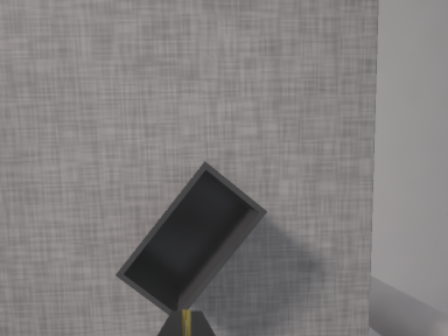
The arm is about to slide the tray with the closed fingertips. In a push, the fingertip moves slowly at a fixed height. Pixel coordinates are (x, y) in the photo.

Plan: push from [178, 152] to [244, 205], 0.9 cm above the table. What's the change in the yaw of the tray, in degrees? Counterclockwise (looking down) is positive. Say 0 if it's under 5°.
-46
